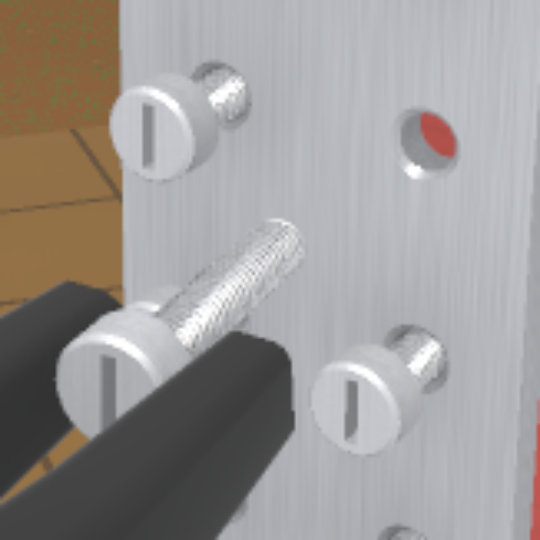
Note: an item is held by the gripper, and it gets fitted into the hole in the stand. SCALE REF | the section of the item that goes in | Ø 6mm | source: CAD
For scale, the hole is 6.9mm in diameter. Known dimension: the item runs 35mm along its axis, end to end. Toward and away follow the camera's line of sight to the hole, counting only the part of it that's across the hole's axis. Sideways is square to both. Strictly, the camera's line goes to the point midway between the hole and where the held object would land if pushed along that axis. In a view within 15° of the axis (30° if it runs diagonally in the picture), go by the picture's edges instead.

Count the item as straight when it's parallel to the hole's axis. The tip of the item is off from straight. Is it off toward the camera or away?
away
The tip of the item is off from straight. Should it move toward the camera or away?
toward
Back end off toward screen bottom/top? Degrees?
Toward screen bottom, 4°
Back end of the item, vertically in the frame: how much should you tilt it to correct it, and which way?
4°, up
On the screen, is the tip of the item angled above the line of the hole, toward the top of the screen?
Yes
